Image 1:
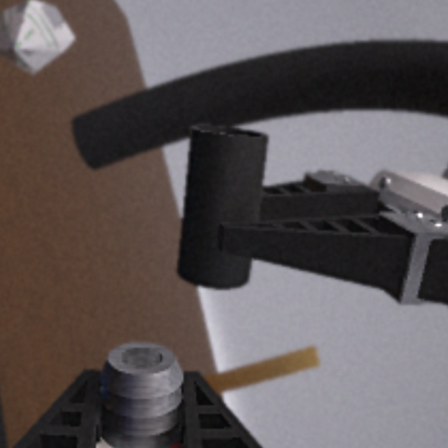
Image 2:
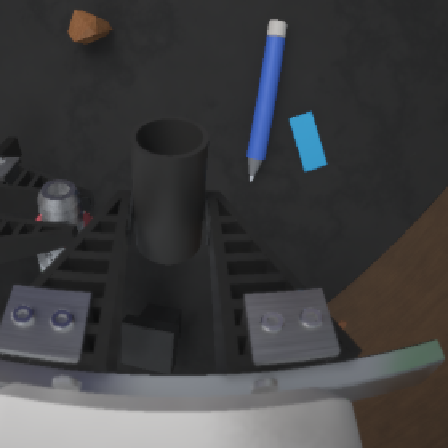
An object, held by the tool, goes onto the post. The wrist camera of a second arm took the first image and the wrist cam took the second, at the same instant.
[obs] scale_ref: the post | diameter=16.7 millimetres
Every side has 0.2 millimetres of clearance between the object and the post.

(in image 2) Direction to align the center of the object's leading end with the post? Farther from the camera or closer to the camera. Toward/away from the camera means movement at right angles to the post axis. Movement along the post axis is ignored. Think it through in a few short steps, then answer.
Image 2: leading end at [168, 240], post at [58, 189]
Image 1: leading end at [212, 275], post at [141, 357]
Let g be the gap along the axis, d the offset away from image 2's camera, and s the offset to the right in image 2
s ≈ 35.8 mm
In image 2 it looks -20.4 mm out along the axis: 0.81 g + 0.58 d - 0.09 s = -20.4
In image 1 it looks 18.8 mm across the axis (right is positive): -0.95 d - 0.3 s = 18.8
Solving: g = 1.1 mm, d = -31.1 mm
Final answer: Farther

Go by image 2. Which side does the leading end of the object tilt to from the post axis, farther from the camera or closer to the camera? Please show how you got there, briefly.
If it were straight, the object would be seen about 46° from end-on
It's seen about 42° from end-on
Its tail end leans 46 - 42 = 4° closer to the camera, so its leading end points farther from the camera
Final answer: Farther
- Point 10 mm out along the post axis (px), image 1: [142, 311]
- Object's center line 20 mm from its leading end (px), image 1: [221, 203]
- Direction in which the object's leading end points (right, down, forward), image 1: [-0.07, 0.96, 0.28]
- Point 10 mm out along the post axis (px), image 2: [55, 166]
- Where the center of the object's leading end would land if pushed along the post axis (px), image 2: [168, 242]
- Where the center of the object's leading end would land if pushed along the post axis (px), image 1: [212, 278]

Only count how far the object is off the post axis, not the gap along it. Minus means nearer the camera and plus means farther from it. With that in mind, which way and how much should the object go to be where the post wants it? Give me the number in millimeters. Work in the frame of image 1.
-44.8 mm

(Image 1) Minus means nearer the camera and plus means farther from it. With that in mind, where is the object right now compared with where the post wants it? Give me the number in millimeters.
+44.8 mm

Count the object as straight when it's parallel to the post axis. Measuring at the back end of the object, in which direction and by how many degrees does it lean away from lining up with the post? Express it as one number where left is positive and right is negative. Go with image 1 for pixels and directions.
-4°

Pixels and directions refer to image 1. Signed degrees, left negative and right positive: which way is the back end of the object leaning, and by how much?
+4°

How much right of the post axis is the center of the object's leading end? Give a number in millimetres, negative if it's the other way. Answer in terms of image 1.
15.2

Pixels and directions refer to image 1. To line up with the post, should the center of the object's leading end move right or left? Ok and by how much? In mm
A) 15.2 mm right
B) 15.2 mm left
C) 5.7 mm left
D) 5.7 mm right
B
